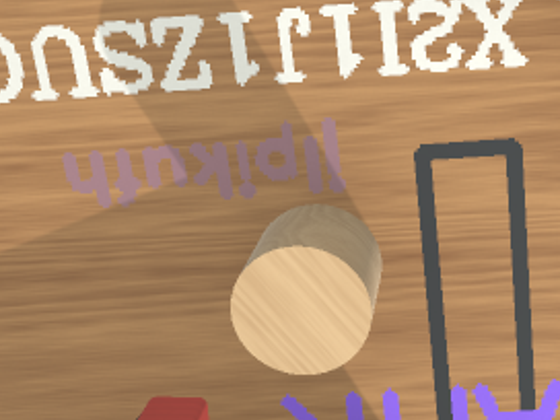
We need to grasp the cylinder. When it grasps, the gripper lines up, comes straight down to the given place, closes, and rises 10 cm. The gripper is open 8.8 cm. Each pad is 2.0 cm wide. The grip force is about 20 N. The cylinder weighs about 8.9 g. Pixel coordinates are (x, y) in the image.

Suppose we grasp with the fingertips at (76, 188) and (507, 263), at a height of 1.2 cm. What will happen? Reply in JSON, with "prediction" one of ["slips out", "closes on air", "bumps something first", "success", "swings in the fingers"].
{"prediction": "success"}
